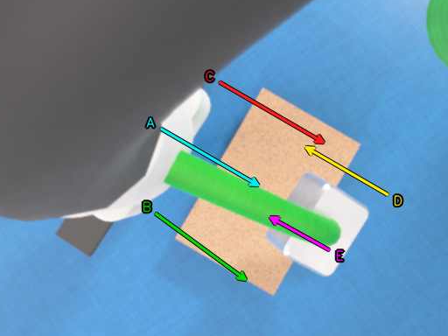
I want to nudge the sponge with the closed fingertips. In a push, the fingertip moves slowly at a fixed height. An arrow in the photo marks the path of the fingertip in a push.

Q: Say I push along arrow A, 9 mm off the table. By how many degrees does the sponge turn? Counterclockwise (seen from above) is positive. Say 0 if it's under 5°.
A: 0
